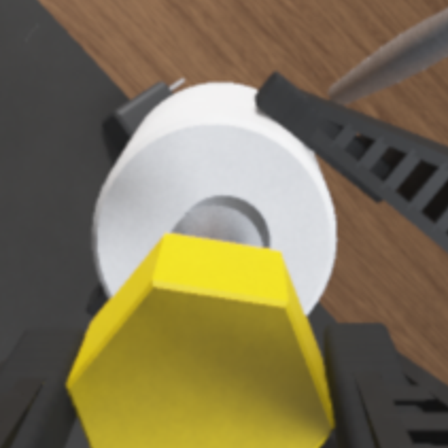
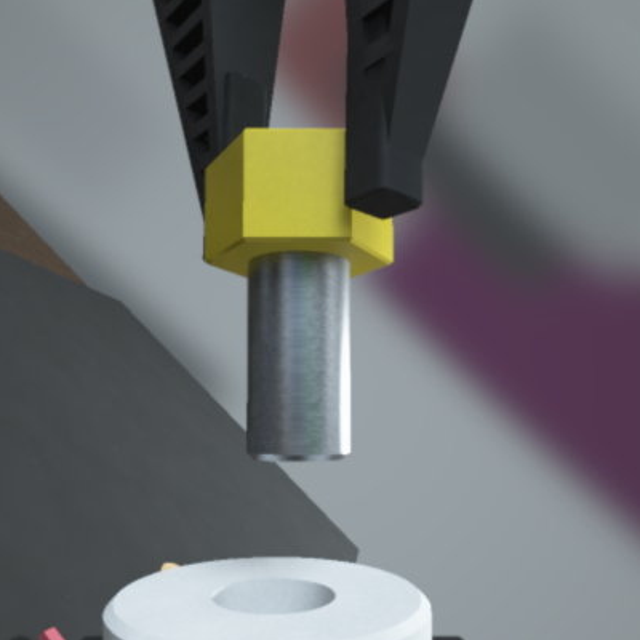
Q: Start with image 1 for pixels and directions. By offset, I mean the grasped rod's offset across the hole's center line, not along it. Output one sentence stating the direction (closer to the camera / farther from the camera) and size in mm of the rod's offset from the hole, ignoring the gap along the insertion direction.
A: The rod is 5.5 mm closer to the camera.

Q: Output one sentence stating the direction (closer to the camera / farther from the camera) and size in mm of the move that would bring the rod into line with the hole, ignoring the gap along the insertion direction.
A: Move it 5.5 mm farther from the camera.

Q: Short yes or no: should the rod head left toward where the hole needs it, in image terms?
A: No

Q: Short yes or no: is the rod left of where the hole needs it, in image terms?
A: Yes
